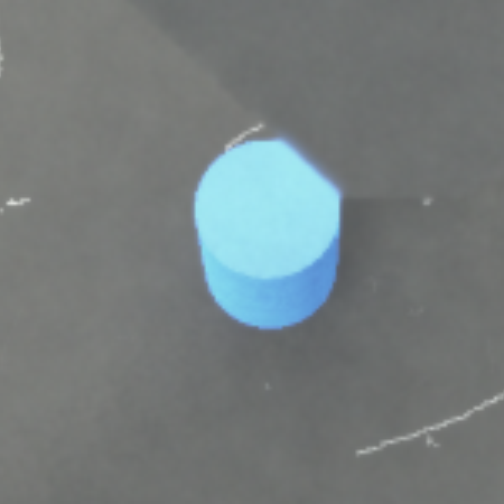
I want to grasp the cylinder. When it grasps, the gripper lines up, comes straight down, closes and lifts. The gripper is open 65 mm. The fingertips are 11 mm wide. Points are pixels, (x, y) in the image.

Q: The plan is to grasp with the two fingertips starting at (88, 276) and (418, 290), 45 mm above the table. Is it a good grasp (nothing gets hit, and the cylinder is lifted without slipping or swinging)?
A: No
